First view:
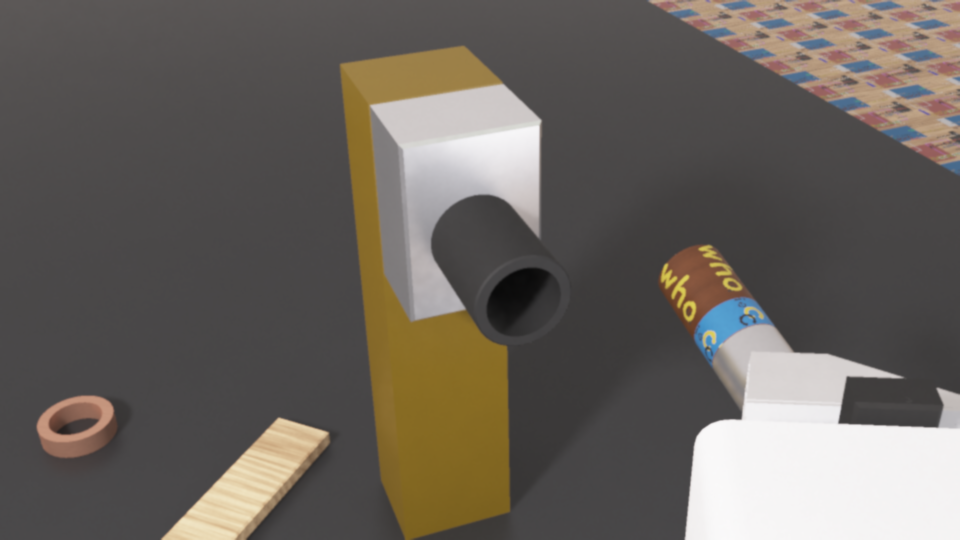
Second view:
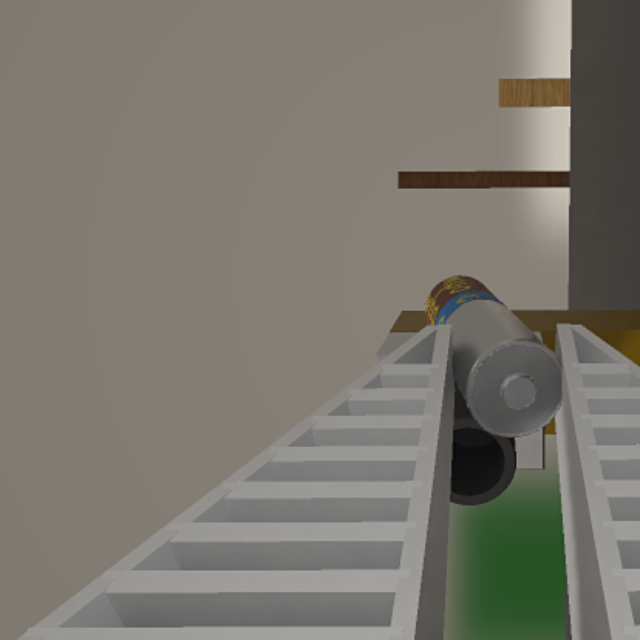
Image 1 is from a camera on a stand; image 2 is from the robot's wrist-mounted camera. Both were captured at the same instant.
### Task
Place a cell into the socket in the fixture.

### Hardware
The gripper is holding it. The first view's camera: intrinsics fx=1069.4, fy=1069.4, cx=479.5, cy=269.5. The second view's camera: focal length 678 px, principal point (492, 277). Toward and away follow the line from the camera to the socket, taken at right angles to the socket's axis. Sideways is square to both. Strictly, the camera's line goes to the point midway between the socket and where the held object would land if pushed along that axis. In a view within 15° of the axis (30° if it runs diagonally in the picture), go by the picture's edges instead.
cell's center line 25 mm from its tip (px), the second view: (482, 340)
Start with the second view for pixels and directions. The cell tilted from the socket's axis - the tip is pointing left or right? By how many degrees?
12 deg left
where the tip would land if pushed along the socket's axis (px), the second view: (460, 305)
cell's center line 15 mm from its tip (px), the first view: (723, 319)
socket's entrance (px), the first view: (524, 302)
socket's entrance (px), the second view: (468, 462)
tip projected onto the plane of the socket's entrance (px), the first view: (681, 262)
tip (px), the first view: (688, 270)
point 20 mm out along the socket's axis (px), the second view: (464, 507)
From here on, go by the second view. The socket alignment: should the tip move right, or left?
right
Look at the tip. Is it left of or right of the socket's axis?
left
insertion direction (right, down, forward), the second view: [0.00, -0.17, 0.99]
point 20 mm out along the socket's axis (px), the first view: (563, 356)
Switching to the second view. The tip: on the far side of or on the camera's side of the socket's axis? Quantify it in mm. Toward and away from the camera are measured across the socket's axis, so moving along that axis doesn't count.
35 mm to the camera's side
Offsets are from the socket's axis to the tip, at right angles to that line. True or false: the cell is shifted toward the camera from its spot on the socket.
True
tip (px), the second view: (459, 308)
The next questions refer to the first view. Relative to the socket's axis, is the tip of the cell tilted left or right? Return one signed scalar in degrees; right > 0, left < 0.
8
